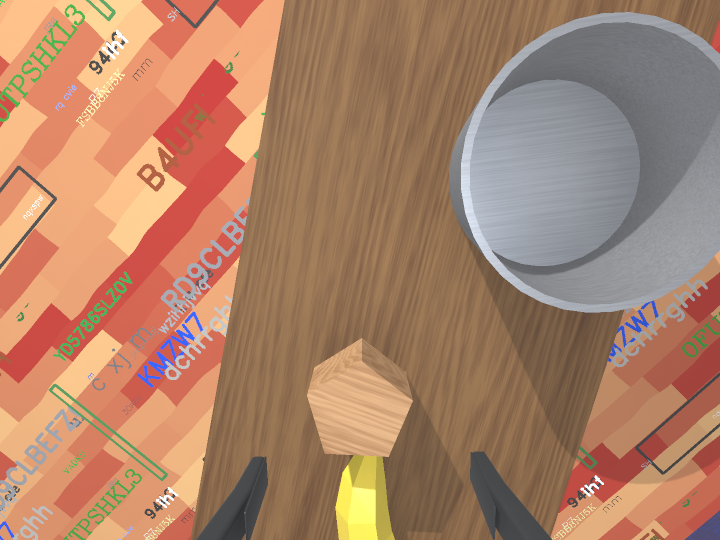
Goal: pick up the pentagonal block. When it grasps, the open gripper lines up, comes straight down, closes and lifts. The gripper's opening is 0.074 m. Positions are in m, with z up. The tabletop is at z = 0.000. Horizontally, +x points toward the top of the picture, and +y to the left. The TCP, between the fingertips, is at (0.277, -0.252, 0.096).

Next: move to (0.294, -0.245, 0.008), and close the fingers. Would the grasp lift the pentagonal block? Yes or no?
No

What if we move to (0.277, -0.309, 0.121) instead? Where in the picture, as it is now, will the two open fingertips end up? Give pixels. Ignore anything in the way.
(432, 519) and (672, 514)

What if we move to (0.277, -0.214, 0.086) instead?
(172, 455) and (364, 450)
